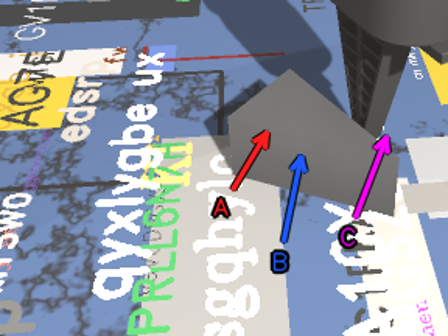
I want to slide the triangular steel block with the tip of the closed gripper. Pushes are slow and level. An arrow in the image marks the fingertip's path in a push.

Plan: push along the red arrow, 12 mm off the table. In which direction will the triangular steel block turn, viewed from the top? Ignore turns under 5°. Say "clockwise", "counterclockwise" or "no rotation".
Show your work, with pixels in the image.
The push goes from (233, 188) to (266, 133).
In the image, it goes mostly up.
The center of mass is at (303, 141). Projected to the push's height, it's at (303, 153).
The push's line passes left of the center of mass.
Pushing up, left of the center of mass, turns it clockwise.
Answer: clockwise
